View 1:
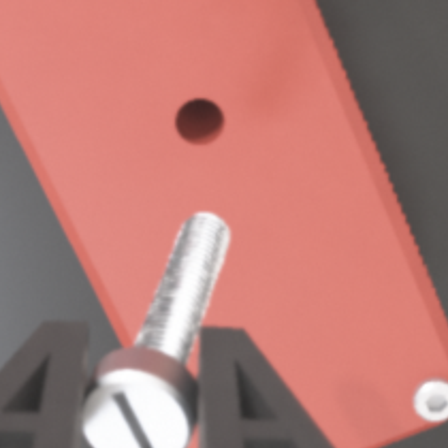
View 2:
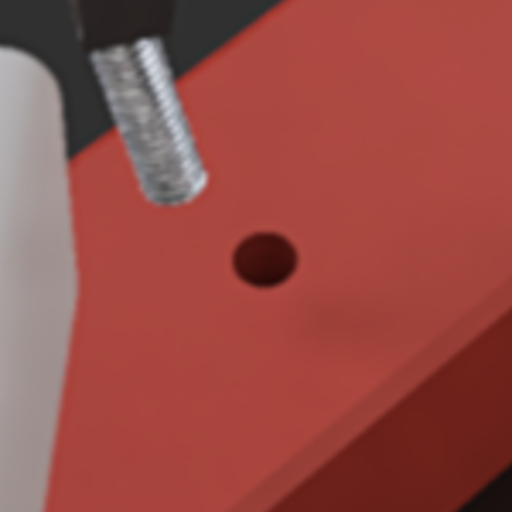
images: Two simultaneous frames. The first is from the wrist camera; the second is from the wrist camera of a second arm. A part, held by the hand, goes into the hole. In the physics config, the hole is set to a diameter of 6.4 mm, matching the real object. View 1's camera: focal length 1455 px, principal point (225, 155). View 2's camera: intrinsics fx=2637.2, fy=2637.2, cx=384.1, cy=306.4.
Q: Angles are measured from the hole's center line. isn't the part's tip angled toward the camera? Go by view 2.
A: yes
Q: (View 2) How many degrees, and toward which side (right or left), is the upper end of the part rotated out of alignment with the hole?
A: 9° to the left
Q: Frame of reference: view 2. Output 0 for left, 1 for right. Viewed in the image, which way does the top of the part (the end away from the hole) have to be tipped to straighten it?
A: 1
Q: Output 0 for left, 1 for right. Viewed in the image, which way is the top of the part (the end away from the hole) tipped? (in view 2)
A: 0
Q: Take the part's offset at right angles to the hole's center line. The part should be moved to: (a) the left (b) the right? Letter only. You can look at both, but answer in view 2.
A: b
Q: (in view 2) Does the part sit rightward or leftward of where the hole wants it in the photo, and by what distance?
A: Leftward, 7.6 mm
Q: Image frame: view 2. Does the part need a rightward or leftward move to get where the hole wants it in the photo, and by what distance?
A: Rightward, 7.6 mm
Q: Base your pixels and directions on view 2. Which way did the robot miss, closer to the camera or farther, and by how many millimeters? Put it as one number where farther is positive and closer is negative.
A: -2.1 mm
